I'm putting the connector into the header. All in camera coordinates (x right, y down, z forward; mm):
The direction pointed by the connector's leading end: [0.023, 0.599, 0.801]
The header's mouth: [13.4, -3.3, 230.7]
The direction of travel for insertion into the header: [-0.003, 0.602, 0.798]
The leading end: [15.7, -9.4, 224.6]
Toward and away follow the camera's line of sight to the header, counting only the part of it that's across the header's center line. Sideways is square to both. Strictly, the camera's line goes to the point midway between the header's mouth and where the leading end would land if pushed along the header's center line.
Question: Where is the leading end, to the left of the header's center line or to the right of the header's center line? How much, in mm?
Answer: Right, 2.1 mm

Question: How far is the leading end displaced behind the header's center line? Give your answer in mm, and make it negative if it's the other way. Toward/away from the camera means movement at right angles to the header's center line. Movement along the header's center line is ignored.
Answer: 1.4

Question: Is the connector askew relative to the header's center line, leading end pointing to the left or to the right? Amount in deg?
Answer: Right, 1°
